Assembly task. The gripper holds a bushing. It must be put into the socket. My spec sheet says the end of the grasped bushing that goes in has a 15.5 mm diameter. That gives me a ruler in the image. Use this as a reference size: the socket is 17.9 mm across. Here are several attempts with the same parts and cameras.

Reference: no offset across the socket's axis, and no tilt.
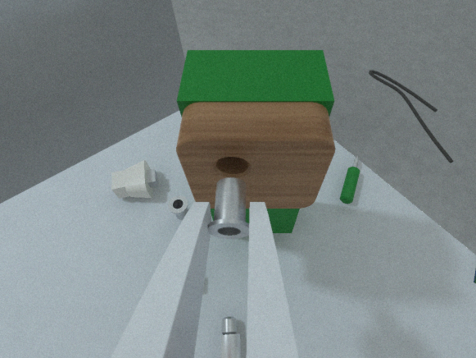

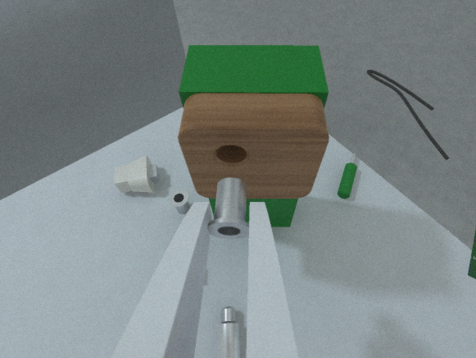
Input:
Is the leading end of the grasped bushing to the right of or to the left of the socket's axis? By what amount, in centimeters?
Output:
0.14 cm right
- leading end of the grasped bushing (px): (232, 185)

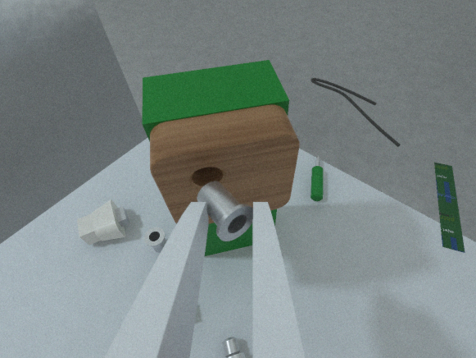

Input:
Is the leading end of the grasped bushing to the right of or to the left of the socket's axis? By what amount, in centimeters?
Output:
0.01 cm left
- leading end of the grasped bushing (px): (210, 193)

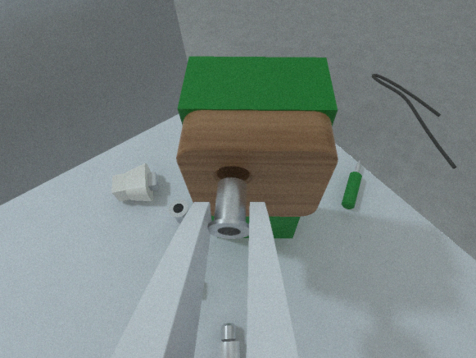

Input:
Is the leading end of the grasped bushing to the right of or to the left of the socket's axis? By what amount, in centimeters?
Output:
0.01 cm left
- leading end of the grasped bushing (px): (232, 185)

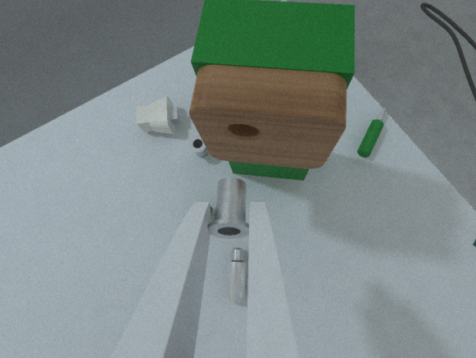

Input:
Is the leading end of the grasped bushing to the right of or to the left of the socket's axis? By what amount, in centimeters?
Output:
0.23 cm left
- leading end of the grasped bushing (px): (231, 185)

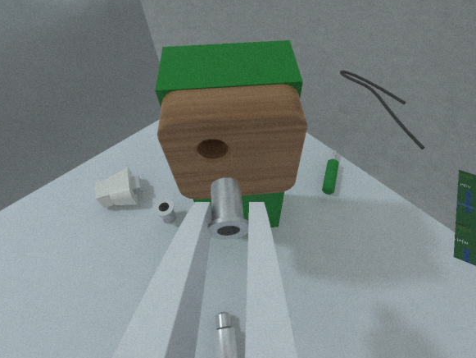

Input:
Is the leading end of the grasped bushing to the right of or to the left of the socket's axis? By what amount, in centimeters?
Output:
0.66 cm right
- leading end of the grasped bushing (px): (225, 186)
